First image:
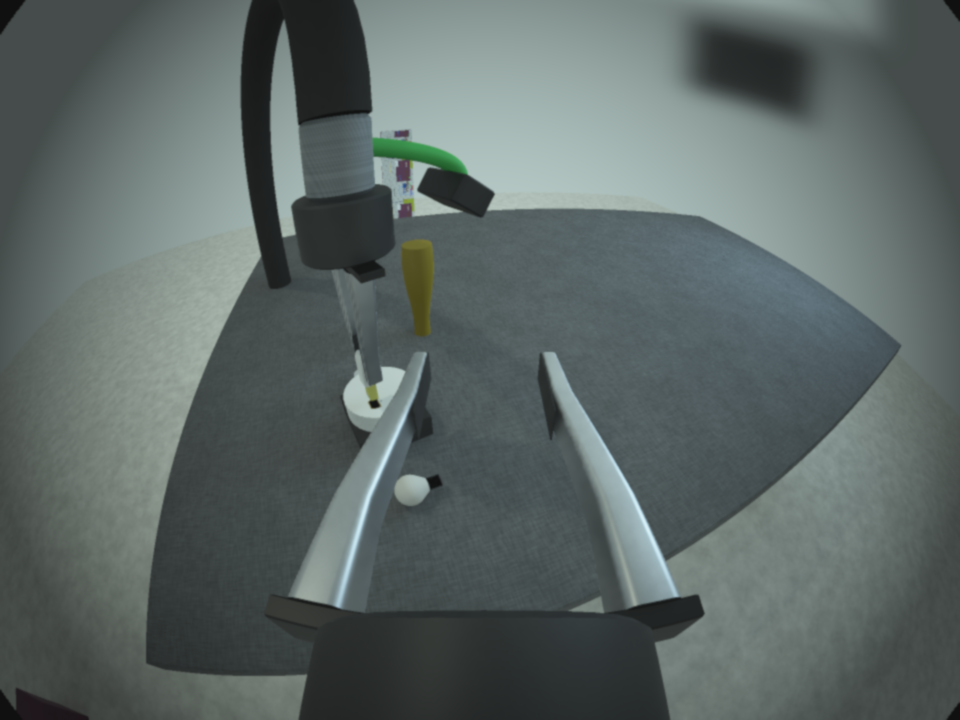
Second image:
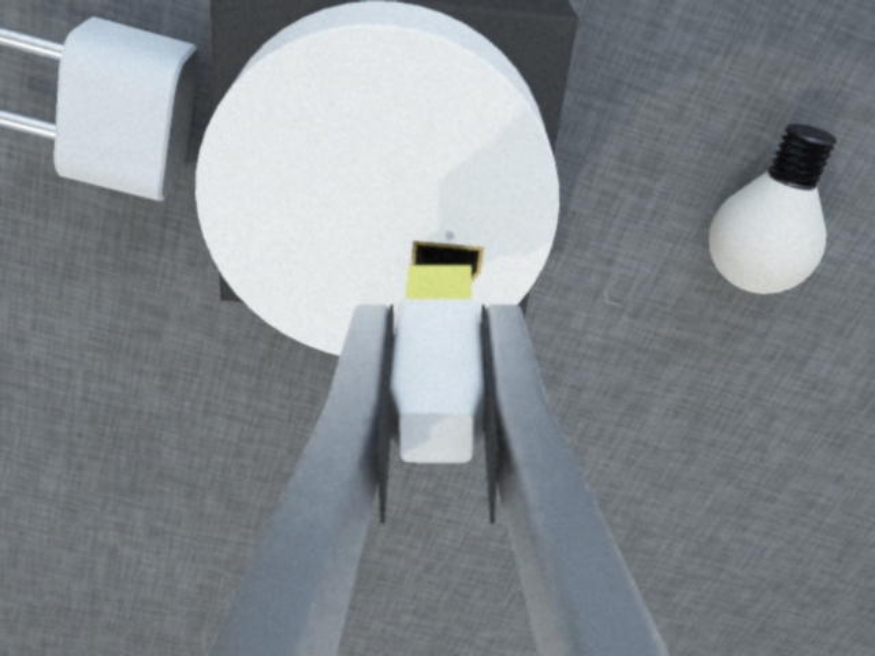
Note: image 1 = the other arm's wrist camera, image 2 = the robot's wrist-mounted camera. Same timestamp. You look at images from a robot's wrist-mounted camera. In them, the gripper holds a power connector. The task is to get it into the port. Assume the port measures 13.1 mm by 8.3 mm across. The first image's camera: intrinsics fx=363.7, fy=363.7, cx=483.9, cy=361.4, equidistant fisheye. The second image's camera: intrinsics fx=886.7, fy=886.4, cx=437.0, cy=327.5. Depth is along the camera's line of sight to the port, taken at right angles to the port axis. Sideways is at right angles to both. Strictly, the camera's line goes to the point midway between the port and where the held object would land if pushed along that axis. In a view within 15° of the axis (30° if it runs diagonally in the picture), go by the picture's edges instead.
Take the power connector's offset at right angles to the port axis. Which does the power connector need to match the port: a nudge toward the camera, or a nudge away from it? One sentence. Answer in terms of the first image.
It needs a nudge toward the camera.
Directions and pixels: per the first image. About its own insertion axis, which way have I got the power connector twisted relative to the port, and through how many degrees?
Counterclockwise, through 5.7 degrees.
